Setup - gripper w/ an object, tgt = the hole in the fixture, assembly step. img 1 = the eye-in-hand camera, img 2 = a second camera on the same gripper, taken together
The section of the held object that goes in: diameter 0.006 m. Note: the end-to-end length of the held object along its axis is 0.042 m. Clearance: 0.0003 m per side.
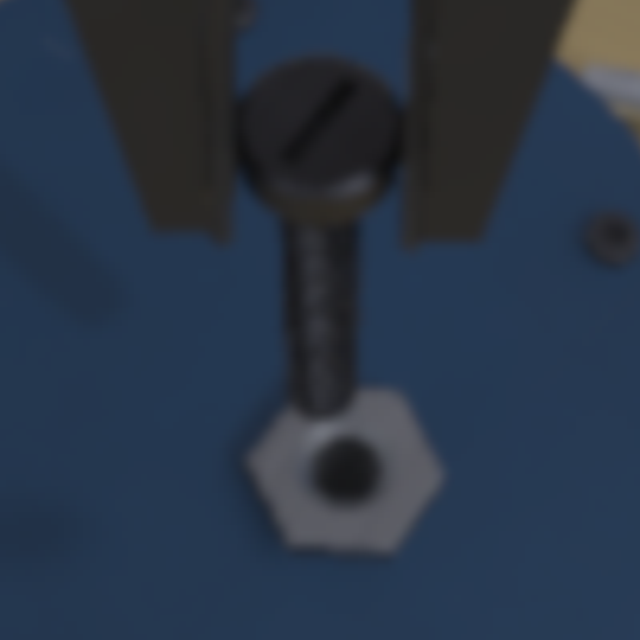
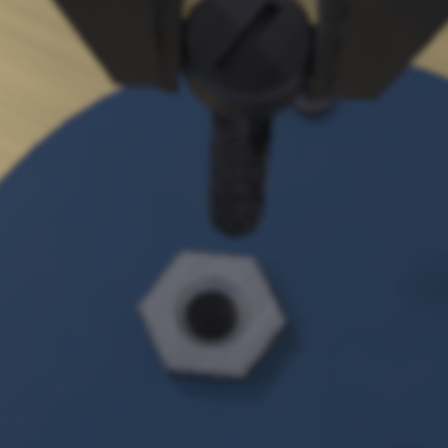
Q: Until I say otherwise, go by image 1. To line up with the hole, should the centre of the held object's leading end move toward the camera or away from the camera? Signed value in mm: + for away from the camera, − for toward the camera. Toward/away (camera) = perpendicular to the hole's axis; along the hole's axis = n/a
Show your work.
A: Image 1: lower end at (321, 391), hole at (346, 464)
Image 2: lower end at (235, 213), hole at (212, 311)
Let g be the gap along the axis, d the offset away from image 1's camera, and s the offset to the right in image 1
s ≈ -2.1 mm
In image 1 it looks 5.8 mm out along the axis: 0.36 g + 0.93 d + 0.01 s = 5.8
In image 2 it looks 10.5 mm out along the axis: 0.34 g - 0.94 d = 10.5
Solving: g = 23.3 mm, d = -2.8 mm
So: 2.8
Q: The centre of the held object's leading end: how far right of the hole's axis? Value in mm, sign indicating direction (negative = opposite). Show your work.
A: Lower end at (321, 391), hole at (346, 464)
Gap along the axis ≈ 23.3 mm
Pushed straight in, it lands at (321, 493)
Its miss has a component of 23.8 px left
Scale that way ≈ 11.43 px/mm
Offset = 23.8 / 11.43 = 2.1 mm
So: -2.1
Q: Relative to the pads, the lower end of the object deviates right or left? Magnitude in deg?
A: 0°
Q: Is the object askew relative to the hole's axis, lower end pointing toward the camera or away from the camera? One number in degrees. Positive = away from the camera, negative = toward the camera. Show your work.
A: If it were straight, the object would be seen about 23° from end-on
It's seen about 25° from end-on
Its top leans 25 - 23 = 2° away from the camera, so its lower end points toward the camera
So: -2
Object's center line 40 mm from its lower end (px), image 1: (319, 138)
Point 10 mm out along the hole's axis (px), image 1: (346, 421)
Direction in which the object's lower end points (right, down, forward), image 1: [-0.02, 0.37, 0.93]
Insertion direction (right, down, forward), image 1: [-0.03, 0.33, 0.95]
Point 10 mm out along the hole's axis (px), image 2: (213, 281)
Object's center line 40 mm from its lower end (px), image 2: (247, 48)
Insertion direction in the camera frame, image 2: [-0.03, 0.48, 0.88]
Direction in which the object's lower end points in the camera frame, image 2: [-0.03, 0.44, 0.90]
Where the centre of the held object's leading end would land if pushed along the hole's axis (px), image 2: (230, 290)
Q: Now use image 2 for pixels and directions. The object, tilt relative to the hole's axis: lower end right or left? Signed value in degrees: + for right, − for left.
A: 0
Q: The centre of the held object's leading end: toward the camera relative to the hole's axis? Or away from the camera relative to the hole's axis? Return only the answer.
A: Away
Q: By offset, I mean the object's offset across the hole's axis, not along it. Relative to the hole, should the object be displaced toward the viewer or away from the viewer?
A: Toward the viewer
